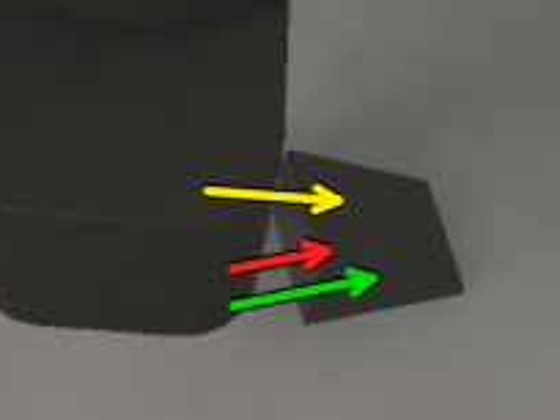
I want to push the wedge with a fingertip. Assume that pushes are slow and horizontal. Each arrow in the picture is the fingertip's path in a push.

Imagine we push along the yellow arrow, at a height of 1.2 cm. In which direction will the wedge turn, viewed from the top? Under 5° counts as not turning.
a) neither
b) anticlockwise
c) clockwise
c
